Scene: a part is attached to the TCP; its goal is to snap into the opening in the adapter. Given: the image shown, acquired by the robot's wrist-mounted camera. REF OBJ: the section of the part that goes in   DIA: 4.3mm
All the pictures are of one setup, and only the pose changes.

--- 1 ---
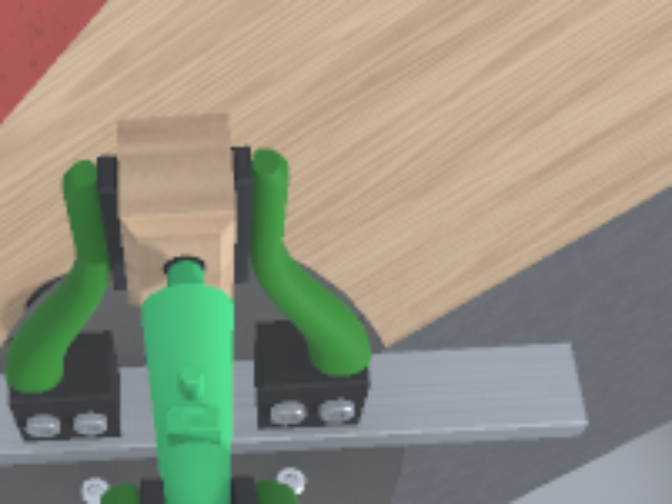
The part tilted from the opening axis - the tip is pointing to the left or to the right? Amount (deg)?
0°
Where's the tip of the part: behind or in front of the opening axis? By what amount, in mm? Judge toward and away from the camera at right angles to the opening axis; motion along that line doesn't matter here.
0 mm
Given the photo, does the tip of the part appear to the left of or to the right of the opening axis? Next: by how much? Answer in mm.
0 mm
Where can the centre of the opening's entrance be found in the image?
(184, 268)

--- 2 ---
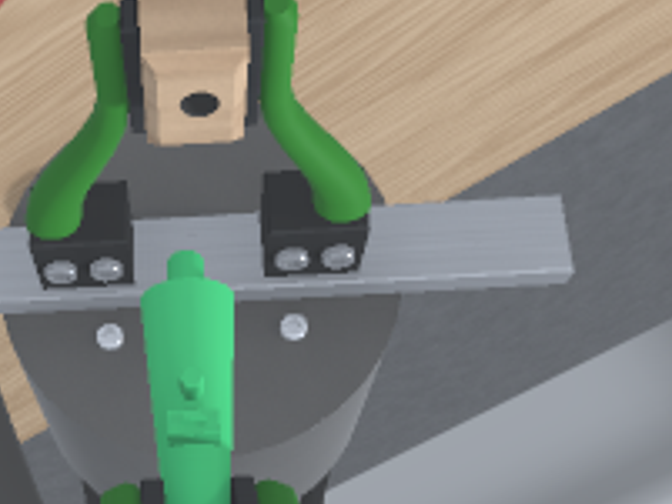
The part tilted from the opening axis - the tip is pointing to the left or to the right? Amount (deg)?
0°
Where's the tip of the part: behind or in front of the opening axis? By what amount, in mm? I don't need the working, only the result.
4 mm in front
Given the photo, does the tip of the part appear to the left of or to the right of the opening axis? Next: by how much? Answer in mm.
3 mm left
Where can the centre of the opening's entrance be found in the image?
(199, 104)

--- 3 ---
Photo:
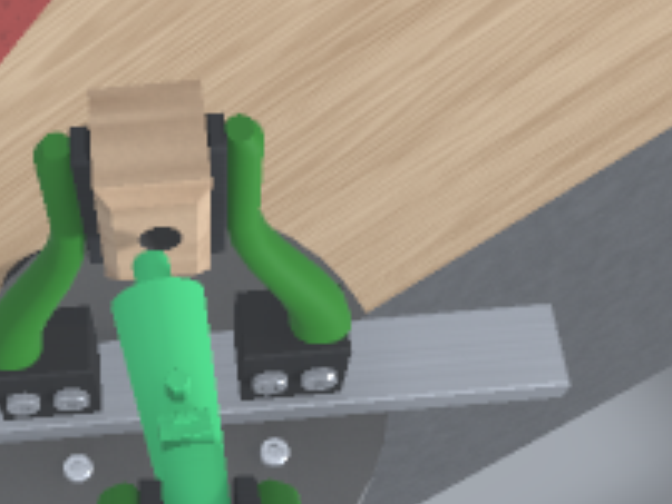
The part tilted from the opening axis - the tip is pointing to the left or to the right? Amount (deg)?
6° left
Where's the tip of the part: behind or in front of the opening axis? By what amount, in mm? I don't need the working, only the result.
0 mm
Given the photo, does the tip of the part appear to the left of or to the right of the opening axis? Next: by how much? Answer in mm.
1 mm left
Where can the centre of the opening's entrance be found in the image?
(160, 239)

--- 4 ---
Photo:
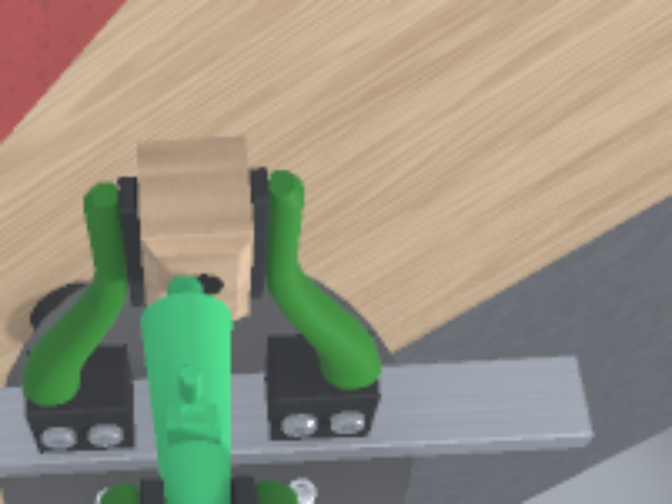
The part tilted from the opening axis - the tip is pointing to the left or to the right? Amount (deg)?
0°
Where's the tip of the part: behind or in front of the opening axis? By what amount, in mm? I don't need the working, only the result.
1 mm in front
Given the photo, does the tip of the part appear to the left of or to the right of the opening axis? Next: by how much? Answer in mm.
2 mm left
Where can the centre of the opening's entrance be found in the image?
(202, 286)

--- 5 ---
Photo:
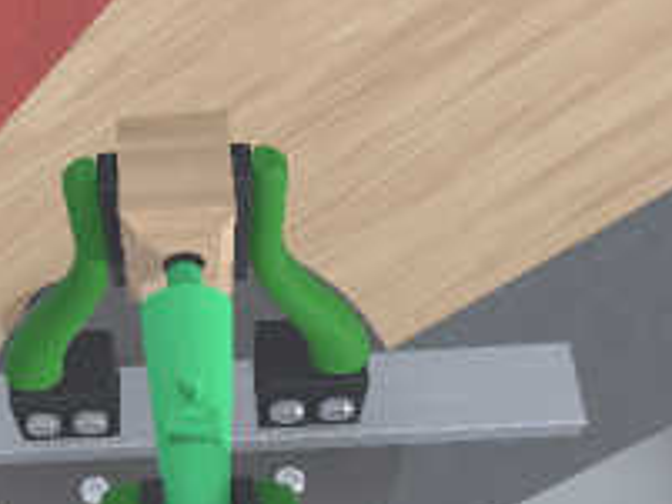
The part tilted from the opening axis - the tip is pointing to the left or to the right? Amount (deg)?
0°
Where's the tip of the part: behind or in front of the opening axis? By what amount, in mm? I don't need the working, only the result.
0 mm
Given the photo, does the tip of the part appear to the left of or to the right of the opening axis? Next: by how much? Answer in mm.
0 mm
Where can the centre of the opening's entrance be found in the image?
(183, 264)

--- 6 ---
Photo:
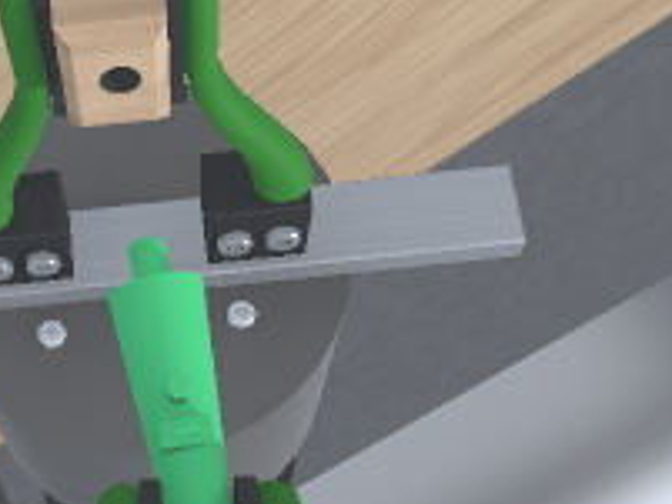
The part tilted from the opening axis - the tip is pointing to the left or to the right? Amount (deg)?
5° left
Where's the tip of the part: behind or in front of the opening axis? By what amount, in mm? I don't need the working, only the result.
2 mm in front
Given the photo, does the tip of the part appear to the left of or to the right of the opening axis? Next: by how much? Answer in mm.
1 mm right
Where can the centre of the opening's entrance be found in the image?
(120, 80)

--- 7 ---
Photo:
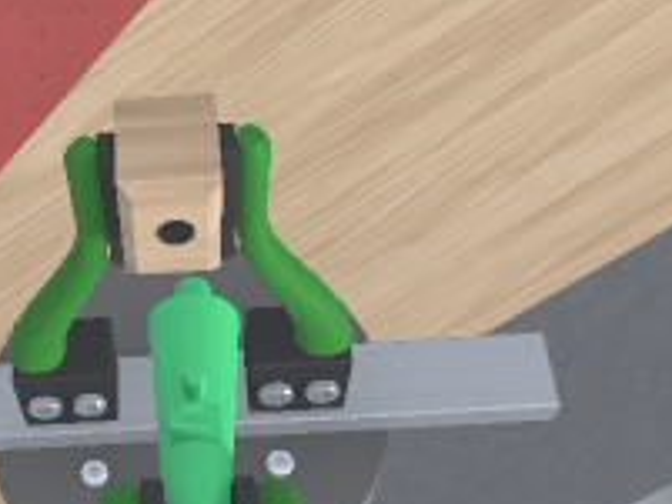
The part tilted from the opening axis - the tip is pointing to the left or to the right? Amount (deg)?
2° right
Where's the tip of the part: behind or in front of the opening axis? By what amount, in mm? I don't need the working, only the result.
4 mm in front
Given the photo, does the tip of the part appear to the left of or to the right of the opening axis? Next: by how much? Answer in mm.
2 mm right
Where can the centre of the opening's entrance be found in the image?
(175, 232)

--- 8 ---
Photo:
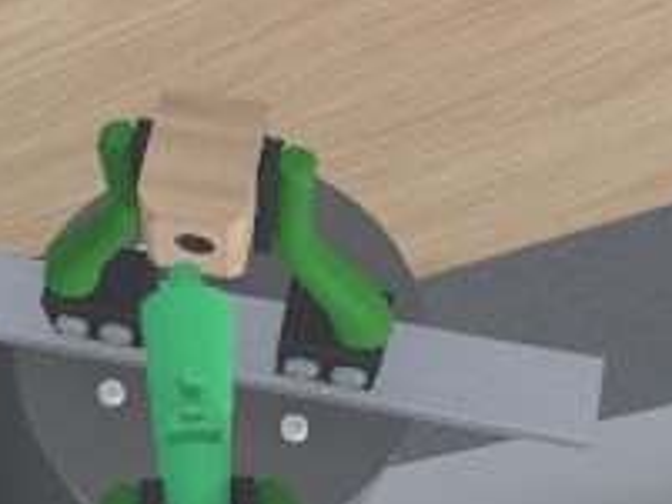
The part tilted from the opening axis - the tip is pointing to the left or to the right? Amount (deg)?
14° left
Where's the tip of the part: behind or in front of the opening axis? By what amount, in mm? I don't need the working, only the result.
4 mm in front
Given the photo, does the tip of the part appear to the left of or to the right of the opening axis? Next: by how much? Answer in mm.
1 mm left
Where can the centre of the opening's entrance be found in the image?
(194, 244)
